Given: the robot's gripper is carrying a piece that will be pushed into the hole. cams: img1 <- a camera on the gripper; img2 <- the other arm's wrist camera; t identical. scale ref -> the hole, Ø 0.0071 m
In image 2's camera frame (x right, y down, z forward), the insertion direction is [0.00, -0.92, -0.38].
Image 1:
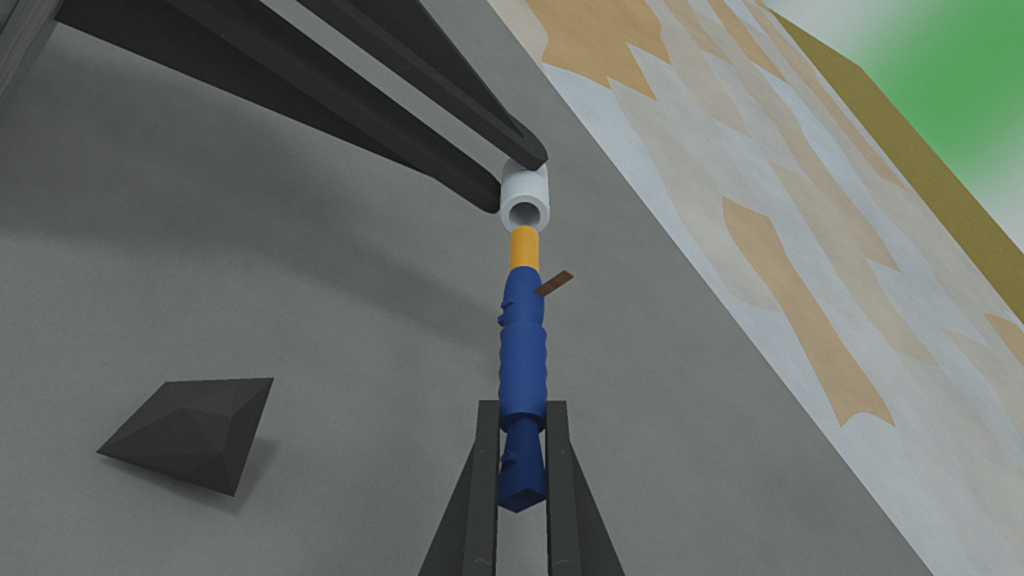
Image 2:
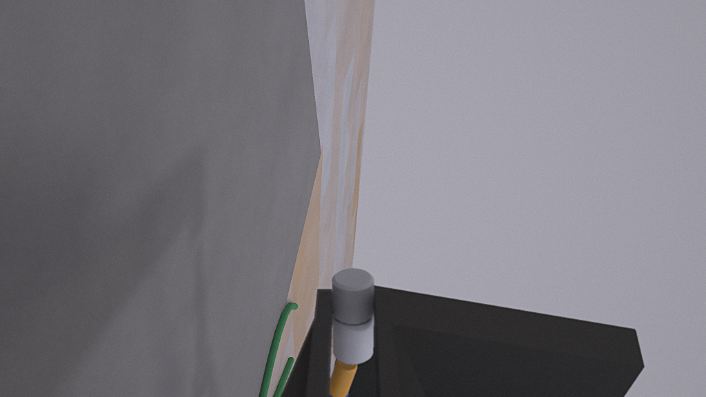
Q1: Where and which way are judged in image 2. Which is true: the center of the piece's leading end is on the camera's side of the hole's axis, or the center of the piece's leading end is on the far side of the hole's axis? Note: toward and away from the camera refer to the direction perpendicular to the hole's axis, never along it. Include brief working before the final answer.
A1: Image 2: tip at (347, 362), hole at (352, 352)
Image 1: tip at (524, 234), hole at (524, 216)
Let g be the gap along the axis, d the offset away from image 2's camera, and s the offset to the right in image 2
s ≈ -1.6 mm
In image 2 it looks 2.9 mm out along the axis: 0.8 g - 0.6 d = 2.9
In image 1 it looks 3.9 mm out along the axis: 0.45 g + 0.59 d - 0.67 s = 3.9
Solving: g = 4.6 mm, d = 1.3 mm
Answer: far side
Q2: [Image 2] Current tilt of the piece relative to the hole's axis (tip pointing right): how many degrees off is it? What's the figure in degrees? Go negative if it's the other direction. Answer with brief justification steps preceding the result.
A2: Tip at (347, 362)
10 mm back along its center line: (339, 384)
If it were straight, that would be at (347, 390)
The difference has a component of 8.1 px left
At about 3.42 px/mm, that's 8.1 / 3.42 = 2.4 mm
Its back end leans asin(2.4 / 10) = 14° that way, so its tip points right
Answer: 14
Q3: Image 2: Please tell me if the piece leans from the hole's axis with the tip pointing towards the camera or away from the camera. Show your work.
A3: Tip at (347, 362)
10 mm back along its center line: (339, 384)
If it were straight, that would be at (347, 390)
The difference has a component of 4.8 px away from the camera
At about 2.32 px/mm, that's 4.8 / 2.32 = 2.1 mm
Its back end leans asin(2.1 / 10) = 12° that way, so its tip points towards the camera
Answer: towards
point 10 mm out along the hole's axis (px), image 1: (524, 237)
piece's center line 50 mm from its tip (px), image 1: (522, 432)
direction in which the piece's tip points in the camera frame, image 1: [0.02, -0.76, 0.65]
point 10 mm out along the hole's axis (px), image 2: (352, 381)
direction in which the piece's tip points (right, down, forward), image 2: [0.24, -0.80, -0.55]
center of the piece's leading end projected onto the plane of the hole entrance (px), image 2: (347, 349)
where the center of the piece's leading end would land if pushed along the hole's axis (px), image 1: (524, 224)
